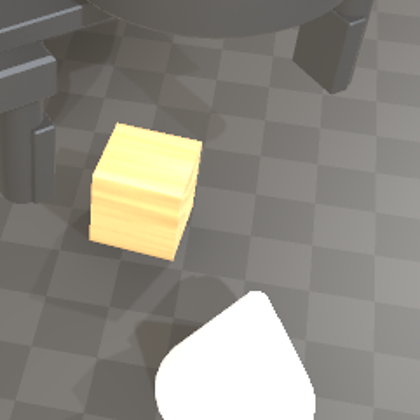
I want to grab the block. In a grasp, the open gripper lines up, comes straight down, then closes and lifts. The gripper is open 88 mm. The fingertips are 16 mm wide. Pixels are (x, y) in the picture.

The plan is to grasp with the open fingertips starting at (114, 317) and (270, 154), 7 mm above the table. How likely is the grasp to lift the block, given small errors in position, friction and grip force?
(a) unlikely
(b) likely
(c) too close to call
c
